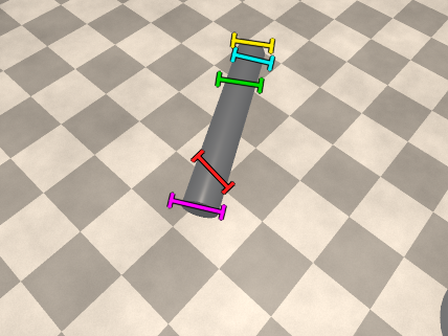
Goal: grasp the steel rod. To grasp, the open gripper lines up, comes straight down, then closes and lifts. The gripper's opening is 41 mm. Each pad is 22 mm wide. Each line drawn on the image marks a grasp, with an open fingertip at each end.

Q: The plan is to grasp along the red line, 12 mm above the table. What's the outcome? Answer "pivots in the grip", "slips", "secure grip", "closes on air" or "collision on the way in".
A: collision on the way in
